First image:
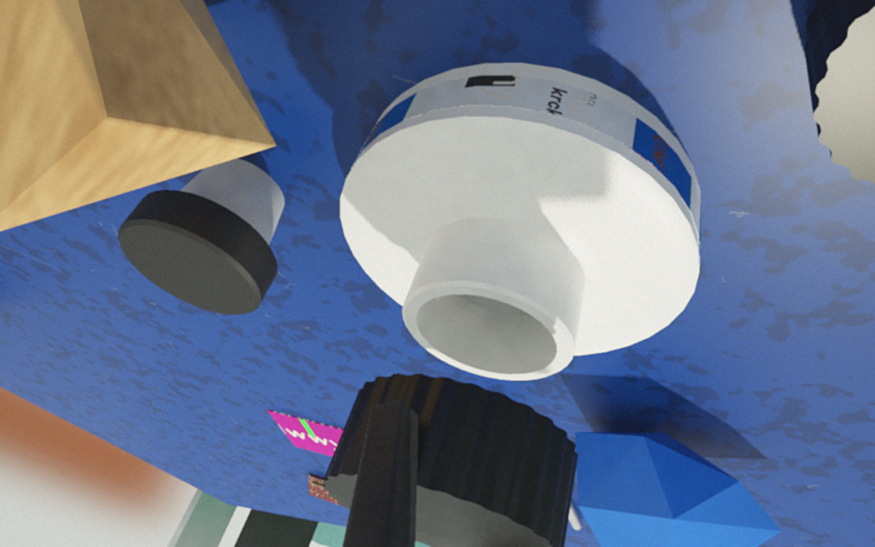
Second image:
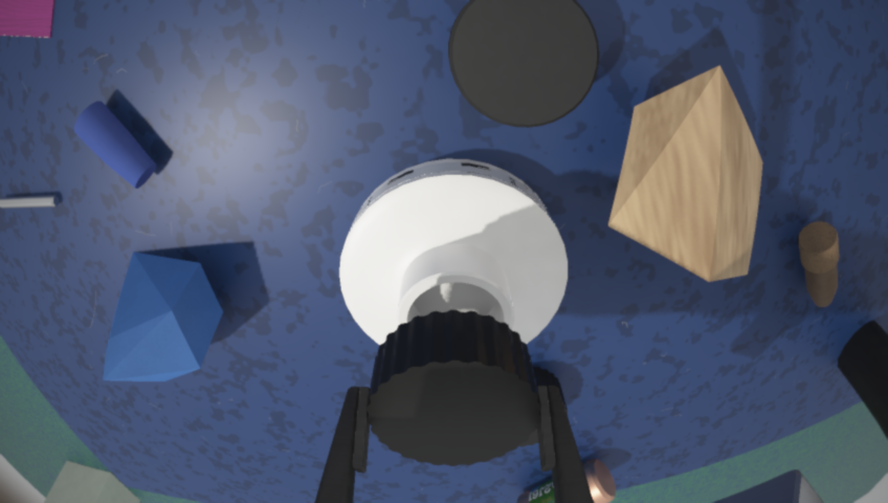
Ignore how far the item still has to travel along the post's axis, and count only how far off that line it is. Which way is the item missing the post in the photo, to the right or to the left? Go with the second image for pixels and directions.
It's missing it to the left.
